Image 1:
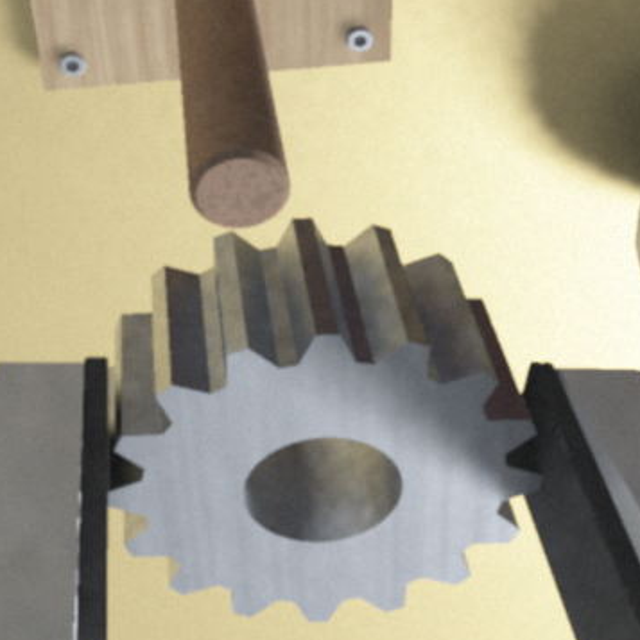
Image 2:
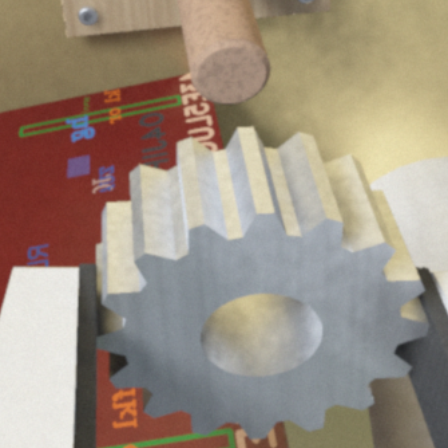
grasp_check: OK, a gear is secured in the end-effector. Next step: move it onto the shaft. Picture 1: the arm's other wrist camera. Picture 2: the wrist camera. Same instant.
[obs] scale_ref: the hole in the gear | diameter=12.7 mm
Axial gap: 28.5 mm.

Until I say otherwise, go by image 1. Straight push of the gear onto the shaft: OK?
Not yet. Shift the gear 3.2 mm left and 3.2 mm to the far side. Then slide it straight on.
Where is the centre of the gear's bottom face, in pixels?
(299, 366)
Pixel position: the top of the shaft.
(240, 194)
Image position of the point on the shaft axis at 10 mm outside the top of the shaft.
(248, 255)
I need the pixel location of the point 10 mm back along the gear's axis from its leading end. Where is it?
(317, 461)
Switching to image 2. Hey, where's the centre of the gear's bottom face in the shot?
(242, 243)
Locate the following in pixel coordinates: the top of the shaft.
(231, 75)
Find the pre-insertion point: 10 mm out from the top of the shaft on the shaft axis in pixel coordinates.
(242, 119)
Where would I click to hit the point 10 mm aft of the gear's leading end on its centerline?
(256, 314)
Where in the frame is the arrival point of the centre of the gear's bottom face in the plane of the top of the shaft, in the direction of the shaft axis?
(212, 96)
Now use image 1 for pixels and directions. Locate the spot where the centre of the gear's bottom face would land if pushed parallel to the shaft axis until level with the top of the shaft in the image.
(265, 168)
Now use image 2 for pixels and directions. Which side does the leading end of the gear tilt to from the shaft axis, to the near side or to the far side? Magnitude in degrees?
0 deg
